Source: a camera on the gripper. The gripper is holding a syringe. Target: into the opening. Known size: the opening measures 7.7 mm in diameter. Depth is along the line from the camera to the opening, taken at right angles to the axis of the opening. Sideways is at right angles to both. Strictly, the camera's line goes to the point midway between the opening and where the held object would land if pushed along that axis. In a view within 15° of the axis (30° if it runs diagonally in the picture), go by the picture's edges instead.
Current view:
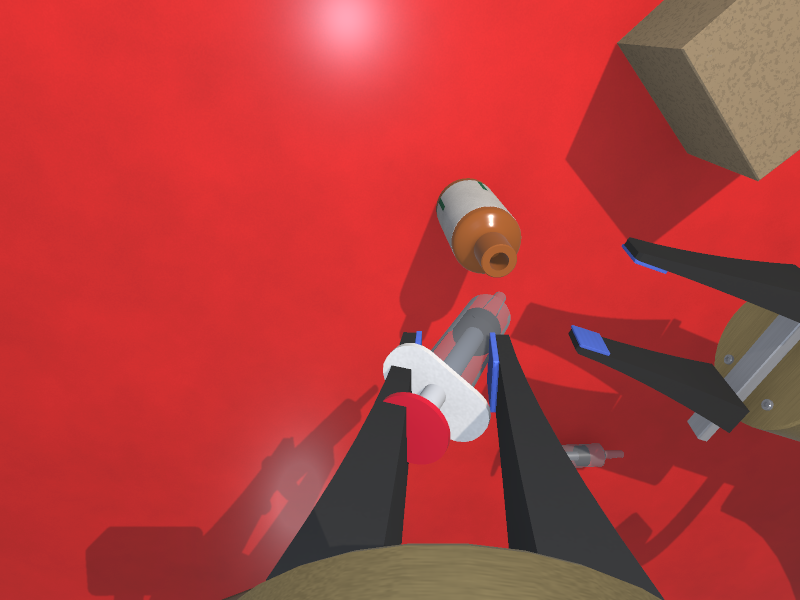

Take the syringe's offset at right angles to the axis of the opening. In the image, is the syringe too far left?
Yes
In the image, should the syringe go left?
No
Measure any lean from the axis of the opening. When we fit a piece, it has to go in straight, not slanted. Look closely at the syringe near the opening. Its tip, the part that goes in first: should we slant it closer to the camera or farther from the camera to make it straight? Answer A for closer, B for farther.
A
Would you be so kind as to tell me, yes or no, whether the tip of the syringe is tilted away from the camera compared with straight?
Yes
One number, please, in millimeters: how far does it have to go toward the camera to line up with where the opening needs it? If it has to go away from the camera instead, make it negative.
-4 mm
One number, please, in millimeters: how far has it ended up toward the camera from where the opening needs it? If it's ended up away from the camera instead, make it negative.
+4 mm
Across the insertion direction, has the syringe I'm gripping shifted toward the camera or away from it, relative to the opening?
It has shifted toward the camera.
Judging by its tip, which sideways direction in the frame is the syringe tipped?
Right
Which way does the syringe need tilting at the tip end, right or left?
Left
